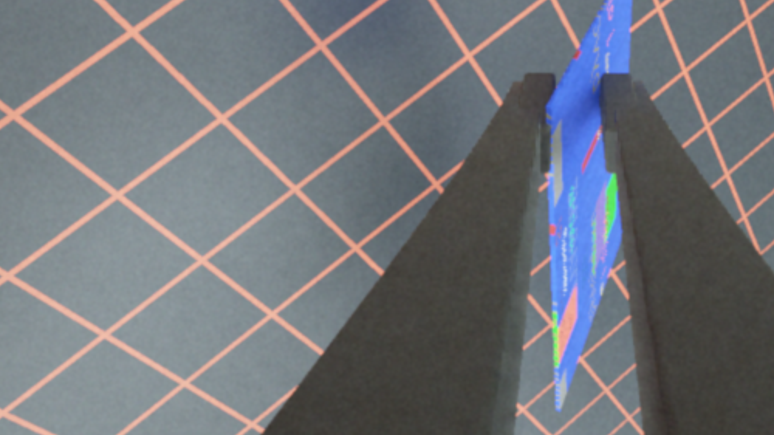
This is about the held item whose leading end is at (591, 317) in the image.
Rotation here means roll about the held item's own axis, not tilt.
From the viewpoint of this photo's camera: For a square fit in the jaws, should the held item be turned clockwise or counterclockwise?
counterclockwise
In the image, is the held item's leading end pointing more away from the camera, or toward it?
away
